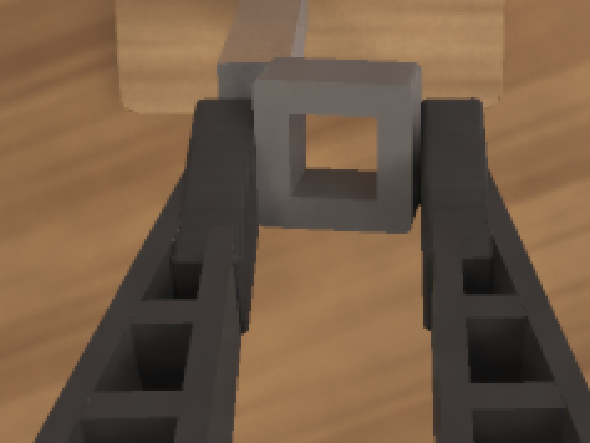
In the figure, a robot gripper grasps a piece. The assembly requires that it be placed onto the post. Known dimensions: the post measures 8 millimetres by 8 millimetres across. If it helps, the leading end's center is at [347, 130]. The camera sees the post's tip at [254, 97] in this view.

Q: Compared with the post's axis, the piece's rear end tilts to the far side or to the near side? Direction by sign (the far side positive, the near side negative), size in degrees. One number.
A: 3
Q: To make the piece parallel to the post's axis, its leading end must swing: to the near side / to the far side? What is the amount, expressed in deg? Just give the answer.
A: Far side, 3°
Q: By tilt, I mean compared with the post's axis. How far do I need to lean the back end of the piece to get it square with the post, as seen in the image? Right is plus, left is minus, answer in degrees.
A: 9°
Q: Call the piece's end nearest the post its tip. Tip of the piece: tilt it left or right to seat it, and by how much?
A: Left by 9°
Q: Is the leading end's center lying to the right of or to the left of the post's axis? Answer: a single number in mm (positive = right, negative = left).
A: 10.4
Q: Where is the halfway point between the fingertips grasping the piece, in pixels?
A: [341, 136]
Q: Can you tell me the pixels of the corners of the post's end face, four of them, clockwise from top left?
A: [216, 62], [289, 62], [291, 130], [219, 131]
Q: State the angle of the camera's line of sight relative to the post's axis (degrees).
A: 18°
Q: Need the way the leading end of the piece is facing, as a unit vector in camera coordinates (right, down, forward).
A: [0.07, -0.27, 0.96]
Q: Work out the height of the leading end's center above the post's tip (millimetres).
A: 9.9 mm
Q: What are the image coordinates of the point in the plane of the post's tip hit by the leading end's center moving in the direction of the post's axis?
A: [348, 102]
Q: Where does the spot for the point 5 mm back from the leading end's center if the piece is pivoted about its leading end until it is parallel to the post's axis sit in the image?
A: [346, 146]
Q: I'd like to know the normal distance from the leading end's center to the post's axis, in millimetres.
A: 10.4 mm
